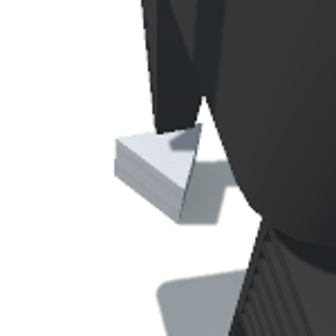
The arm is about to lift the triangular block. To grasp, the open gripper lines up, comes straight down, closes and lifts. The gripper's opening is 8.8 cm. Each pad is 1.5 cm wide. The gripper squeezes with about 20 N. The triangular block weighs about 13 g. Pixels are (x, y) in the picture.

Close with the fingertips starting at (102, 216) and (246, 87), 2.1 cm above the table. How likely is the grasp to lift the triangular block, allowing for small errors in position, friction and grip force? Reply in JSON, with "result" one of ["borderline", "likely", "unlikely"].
{"result": "likely"}
